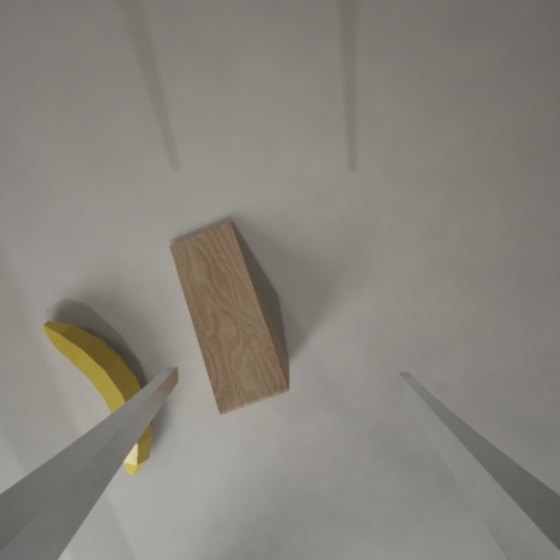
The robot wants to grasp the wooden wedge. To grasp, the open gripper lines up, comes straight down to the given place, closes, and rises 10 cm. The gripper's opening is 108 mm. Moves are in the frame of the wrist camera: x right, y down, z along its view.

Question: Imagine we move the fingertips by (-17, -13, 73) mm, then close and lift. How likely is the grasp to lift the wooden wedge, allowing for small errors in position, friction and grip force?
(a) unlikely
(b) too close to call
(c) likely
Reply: c

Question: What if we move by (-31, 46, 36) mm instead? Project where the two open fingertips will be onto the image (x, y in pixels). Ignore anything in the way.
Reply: (146, 431) and (322, 436)

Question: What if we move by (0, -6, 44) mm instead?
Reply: (200, 343) and (370, 346)
